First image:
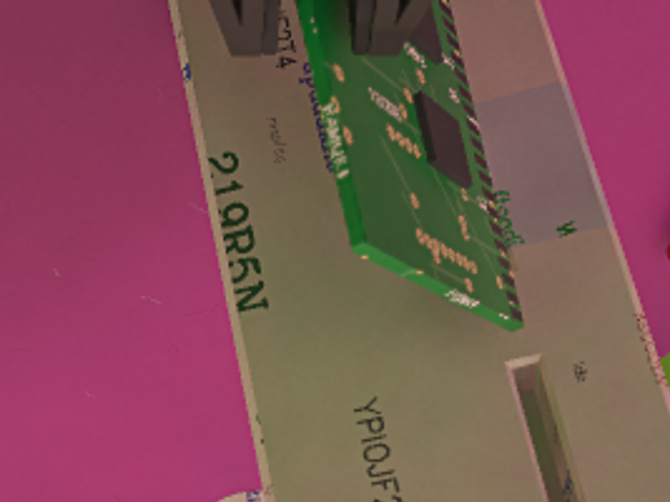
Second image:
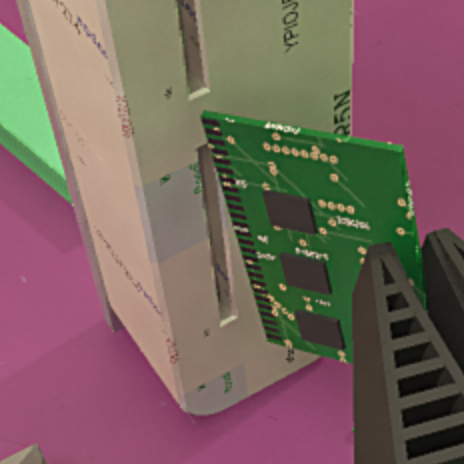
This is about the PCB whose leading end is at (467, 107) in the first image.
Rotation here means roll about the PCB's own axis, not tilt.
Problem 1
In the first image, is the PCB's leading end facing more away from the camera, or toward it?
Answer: away
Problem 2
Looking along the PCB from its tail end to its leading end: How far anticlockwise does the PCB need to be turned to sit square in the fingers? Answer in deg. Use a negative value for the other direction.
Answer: -15
